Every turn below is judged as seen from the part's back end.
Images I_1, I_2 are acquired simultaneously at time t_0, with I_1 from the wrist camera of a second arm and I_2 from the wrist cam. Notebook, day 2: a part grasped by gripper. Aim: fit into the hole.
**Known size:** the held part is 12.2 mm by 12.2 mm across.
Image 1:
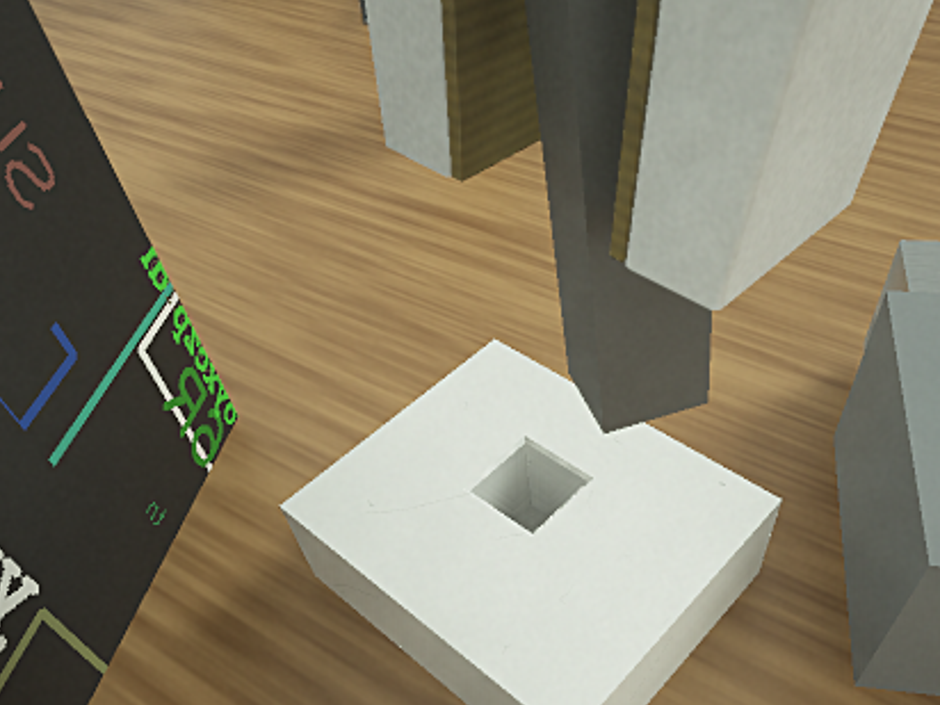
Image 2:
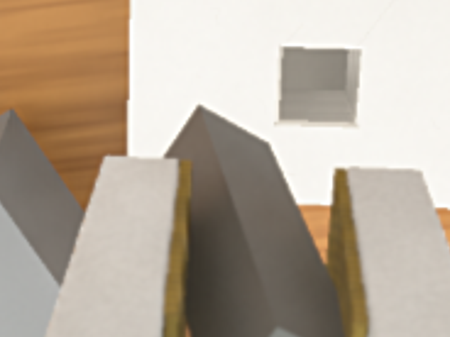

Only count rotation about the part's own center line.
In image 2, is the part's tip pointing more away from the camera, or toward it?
away
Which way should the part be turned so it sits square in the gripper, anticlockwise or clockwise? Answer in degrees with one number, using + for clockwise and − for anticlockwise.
-31.4
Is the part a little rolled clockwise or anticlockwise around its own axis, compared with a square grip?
clockwise
